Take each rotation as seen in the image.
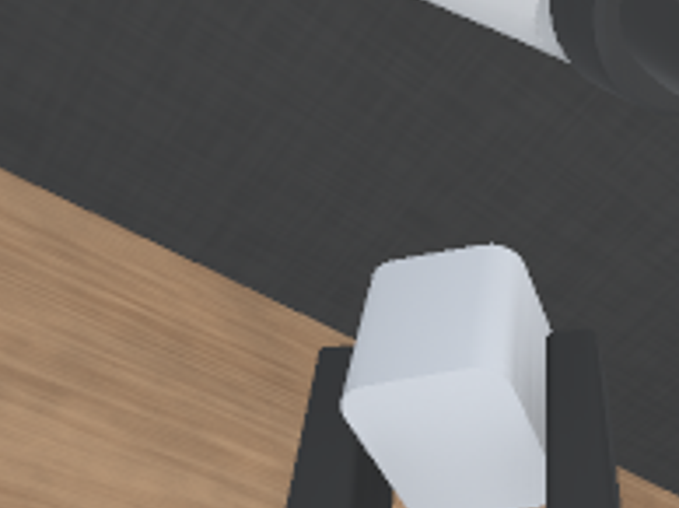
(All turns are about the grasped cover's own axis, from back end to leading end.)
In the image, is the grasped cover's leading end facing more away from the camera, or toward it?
Away
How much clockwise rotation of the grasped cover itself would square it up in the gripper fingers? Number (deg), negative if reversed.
8
